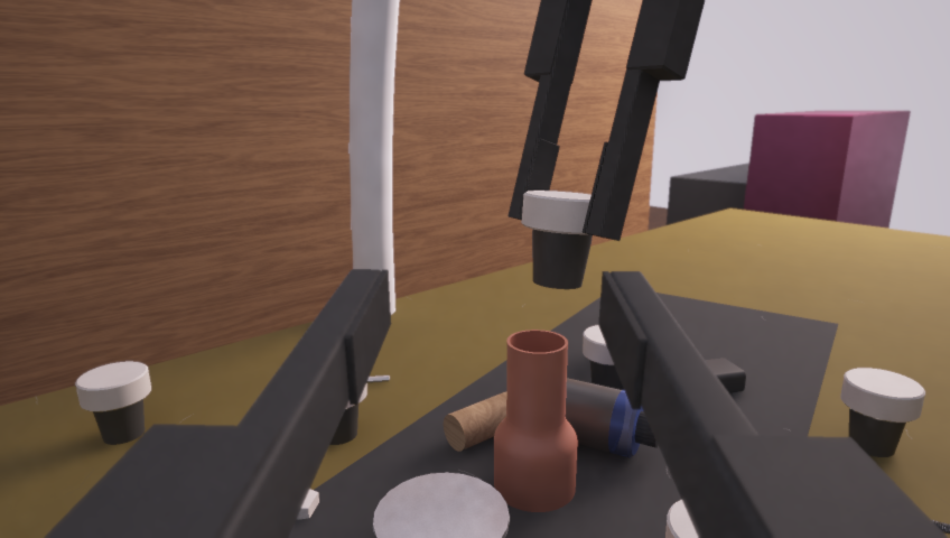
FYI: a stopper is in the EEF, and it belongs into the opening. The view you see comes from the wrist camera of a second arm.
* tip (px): (557, 283)
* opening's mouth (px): (537, 341)
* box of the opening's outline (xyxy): [509, 330, 565, 352]
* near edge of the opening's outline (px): (536, 352)
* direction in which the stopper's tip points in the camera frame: [-0.07, 0.97, 0.21]
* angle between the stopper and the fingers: 12 degrees
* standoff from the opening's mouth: 33.7 mm
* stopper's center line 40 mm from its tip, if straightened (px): (559, 202)
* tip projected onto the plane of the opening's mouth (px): (555, 346)
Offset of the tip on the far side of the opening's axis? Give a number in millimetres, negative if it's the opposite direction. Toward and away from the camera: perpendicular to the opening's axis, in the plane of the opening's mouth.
-5.9
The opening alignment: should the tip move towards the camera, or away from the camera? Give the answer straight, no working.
away
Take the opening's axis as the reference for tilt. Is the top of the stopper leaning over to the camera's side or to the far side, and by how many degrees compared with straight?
To the far side, 4 degrees.
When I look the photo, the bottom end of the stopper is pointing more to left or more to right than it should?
left
